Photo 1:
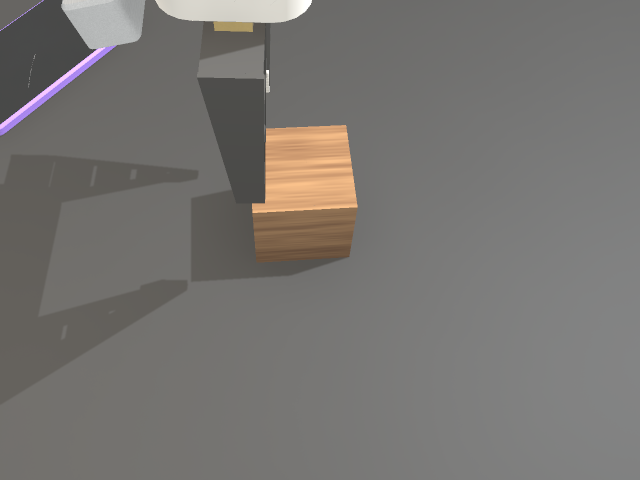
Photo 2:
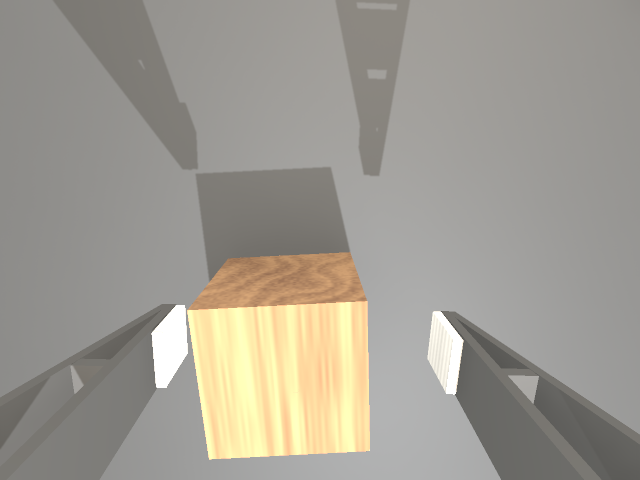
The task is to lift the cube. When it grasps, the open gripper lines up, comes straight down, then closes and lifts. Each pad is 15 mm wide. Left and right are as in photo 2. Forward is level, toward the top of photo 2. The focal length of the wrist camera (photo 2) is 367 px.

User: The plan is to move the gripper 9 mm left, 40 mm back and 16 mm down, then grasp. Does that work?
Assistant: Yes.
